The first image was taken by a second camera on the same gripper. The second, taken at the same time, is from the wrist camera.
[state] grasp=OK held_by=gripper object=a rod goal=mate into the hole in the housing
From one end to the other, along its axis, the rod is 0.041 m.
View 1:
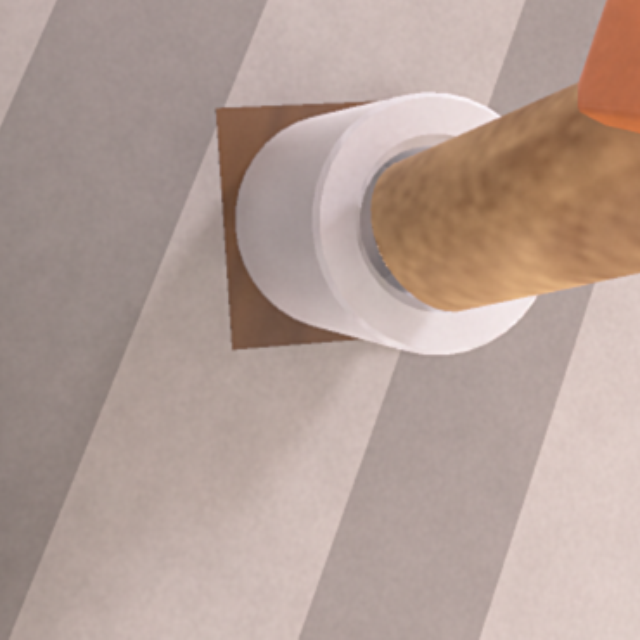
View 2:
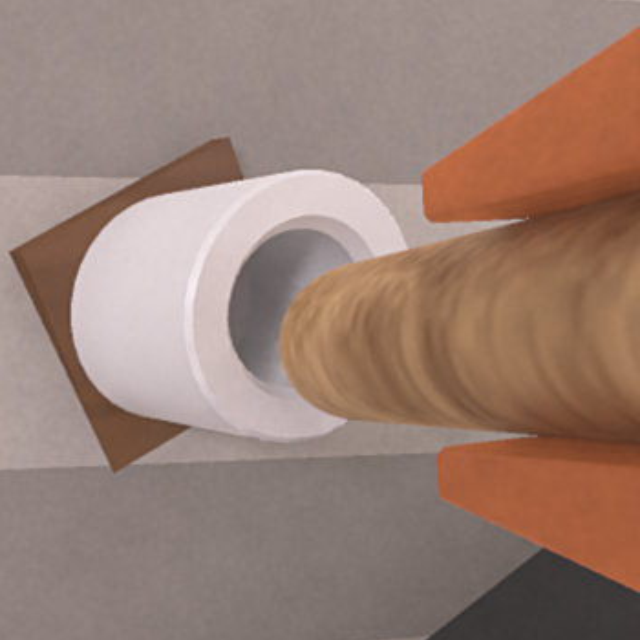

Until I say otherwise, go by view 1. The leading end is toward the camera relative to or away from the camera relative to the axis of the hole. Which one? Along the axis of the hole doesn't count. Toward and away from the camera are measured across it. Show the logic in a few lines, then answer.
View 1: leading end at [426, 235], hole at [439, 222]
View 2: leading end at [359, 342], hole at [306, 309]
Let g be the gap along the axis, d the offset away from view 1's camera, and s the offset downward in view 1
s ≈ 1.0 mm
In view 1 it looks -0.8 mm out along the axis: 0.58 g + 0.81 d - 0.01 s = -0.8
In view 2 it looks 3.5 mm out along the axis: 0.71 g - 0.28 d + 0.65 s = 3.5
Solving: g = 2.8 mm, d = -3.0 mm
Final answer: toward
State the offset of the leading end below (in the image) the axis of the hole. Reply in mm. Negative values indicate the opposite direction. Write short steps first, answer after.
Leading end at [426, 235], hole at [439, 222]
Gap along the axis ≈ 2.8 mm
Pushed straight in, it lands at [403, 234]
Its miss has a component of 13.2 px down in the image
Scale that way ≈ 12.7 px/mm
Offset = 13.2 / 12.7 = 1.0 mm
Final answer: 1.0
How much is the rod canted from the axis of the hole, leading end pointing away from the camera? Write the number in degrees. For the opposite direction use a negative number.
-13
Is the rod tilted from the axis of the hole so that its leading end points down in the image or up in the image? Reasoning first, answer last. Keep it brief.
Leading end at [426, 235]
10 mm back along its center line: [552, 194]
If it were straight, that would be at [529, 240]
The difference has a component of 45.9 px up in the image
At about 15.8 px/mm, that's 45.9 / 15.8 = 2.9 mm
Its back end leans asin(2.9 / 10) = 17° that way, so its leading end points down in the image
Final answer: down
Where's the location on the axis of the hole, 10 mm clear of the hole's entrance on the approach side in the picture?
[538, 224]
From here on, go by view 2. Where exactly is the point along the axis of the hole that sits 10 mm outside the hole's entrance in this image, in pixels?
[436, 310]
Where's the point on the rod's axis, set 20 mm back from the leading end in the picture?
[579, 323]
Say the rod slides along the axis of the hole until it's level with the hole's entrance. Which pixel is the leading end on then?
[326, 340]
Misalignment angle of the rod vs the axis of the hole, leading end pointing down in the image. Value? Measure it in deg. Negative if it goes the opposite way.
5
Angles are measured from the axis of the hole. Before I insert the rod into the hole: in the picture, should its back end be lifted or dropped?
Dropped
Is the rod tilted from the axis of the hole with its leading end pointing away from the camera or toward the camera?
away
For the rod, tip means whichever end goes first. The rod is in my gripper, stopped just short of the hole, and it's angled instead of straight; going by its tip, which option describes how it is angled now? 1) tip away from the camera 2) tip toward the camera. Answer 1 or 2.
1
